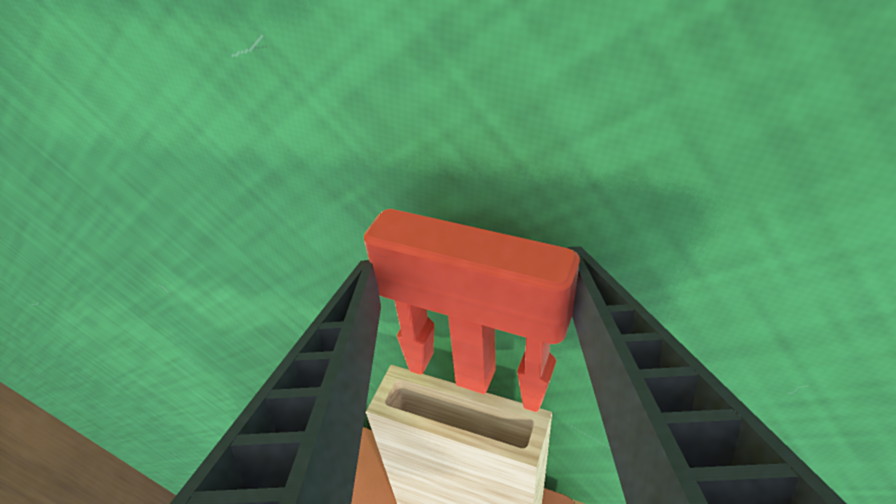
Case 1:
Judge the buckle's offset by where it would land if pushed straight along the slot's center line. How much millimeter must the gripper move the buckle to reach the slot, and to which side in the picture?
5.1 mm to the left
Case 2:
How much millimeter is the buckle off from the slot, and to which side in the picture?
5.1 mm to the right
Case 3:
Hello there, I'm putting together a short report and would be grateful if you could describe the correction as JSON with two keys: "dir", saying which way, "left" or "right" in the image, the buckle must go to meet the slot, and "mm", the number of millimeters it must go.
{"dir": "left", "mm": 5.1}
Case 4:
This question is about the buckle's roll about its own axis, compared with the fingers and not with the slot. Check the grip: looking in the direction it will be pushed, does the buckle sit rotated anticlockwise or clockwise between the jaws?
It sits rotated clockwise between the jaws.
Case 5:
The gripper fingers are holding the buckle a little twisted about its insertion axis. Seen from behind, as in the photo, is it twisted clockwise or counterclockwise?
Clockwise
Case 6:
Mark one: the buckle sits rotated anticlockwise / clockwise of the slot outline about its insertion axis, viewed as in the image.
clockwise
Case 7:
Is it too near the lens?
No
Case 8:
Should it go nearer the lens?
Yes
